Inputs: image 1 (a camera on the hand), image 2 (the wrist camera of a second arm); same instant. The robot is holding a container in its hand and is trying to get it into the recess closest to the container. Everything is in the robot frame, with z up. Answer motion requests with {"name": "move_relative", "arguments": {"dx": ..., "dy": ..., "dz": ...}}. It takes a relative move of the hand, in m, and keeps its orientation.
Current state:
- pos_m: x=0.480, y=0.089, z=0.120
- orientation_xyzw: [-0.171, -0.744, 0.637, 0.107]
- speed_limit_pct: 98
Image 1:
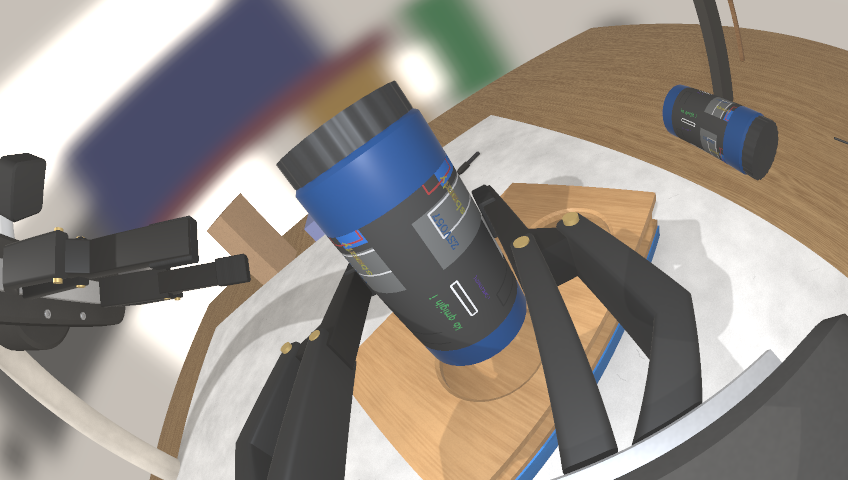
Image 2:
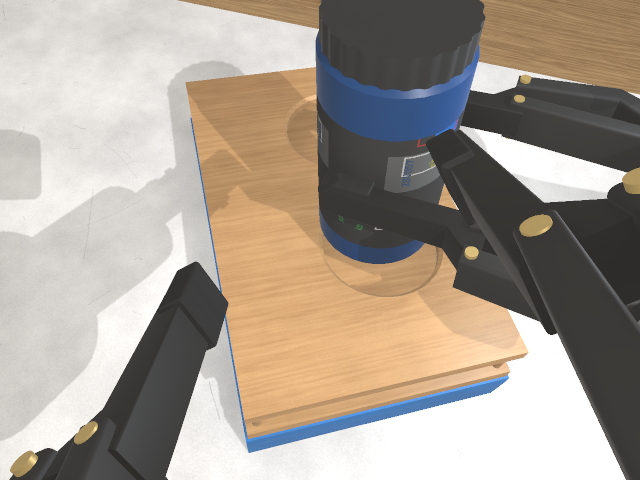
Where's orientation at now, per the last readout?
[-0.171, -0.744, 0.637, 0.107]
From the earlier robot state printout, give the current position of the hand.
x=0.480, y=0.089, z=0.120
